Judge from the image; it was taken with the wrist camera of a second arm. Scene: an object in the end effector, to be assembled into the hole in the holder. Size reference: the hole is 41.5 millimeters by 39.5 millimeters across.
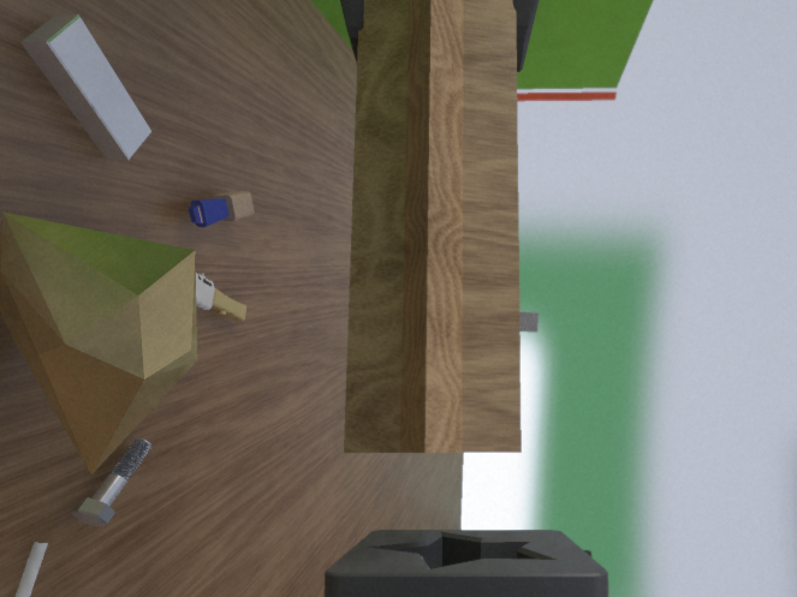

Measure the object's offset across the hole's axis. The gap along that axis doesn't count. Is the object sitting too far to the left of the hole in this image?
Yes

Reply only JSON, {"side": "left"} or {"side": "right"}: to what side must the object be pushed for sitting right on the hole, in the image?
{"side": "right"}

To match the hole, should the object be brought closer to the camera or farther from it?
Farther

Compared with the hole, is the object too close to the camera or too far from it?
Too close
